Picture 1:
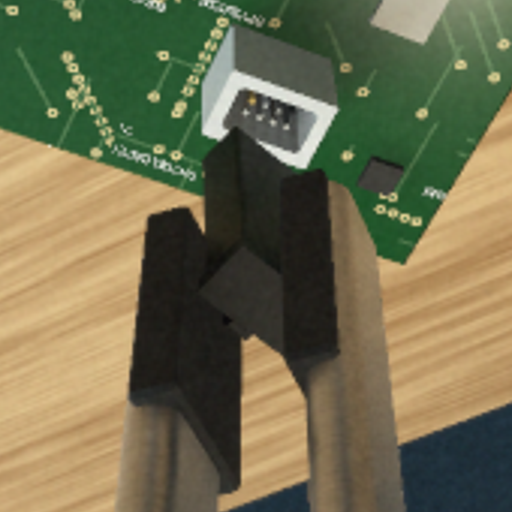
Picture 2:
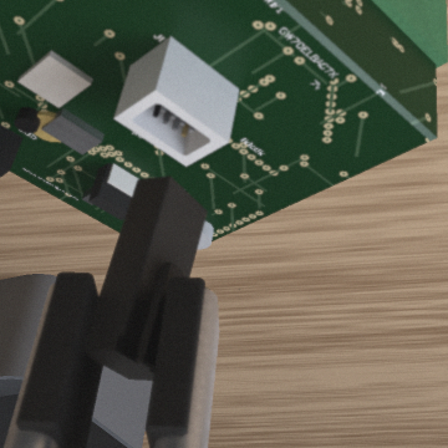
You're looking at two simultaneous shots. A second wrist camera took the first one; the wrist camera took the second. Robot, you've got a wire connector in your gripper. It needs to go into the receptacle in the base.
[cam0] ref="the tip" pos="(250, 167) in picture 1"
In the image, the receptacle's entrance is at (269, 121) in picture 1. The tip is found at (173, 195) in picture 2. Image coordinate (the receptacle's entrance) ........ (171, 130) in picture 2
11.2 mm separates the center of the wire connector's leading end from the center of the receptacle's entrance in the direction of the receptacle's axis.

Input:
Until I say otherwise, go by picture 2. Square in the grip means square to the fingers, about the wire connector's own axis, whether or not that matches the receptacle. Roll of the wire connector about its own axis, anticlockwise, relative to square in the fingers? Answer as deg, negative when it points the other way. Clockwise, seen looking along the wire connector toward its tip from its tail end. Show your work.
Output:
Across its tip, its midline runs from (156, 196) to (190, 193)
Square in the fingers, that would run from (152, 191) to (194, 198)
So it's rolled about 28° anticlockwise
Answer: 28
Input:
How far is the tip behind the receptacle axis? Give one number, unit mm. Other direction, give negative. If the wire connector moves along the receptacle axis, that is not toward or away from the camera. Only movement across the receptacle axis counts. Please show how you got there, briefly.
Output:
Picture 2: tip at (173, 195), receptacle at (171, 130)
Picture 1: tip at (250, 167), receptacle at (269, 121)
Let g be the gap along the axis, d the offset away from picture 2's camera, and s the offset to the right in picture 2
s ≈ 2.6 mm
In picture 2 it looks 9.6 mm out along the axis: 0.78 g + 0.62 d - 0.01 s = 9.6
In picture 1 it looks 5.5 mm out along the axis: 0.58 g - 0.81 d + 0.06 s = 5.5
Solving: g = 11.2 mm, d = 1.4 mm
Answer: 1.4
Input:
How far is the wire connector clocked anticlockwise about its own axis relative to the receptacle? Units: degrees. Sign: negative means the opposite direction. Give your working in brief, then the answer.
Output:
Across its tip, its midline runs from (156, 196) to (190, 193)
Matched to the receptacle, that would run from (161, 199) to (186, 190)
So it's rolled about 18° clockwise
Answer: -18
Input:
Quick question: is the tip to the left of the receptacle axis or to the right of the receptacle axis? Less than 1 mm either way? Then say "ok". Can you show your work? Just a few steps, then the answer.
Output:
Tip at (173, 195), receptacle at (171, 130)
Gap along the axis ≈ 11.2 mm
Pushed straight in, it lands at (186, 139)
Its miss has a component of 16.4 px to the right
Scale that way ≈ 6.27 px/mm
Offset = 16.4 / 6.27 = 2.6 mm
Answer: right
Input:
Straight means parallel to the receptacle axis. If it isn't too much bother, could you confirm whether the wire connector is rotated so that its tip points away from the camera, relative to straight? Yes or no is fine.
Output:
No
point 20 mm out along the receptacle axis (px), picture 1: (276, 222)
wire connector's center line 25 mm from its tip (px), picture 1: (264, 291)
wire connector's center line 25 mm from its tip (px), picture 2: (126, 350)
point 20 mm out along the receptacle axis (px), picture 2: (145, 234)
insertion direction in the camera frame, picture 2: [0.09, -0.80, 0.59]
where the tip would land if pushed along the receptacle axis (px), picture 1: (248, 114)
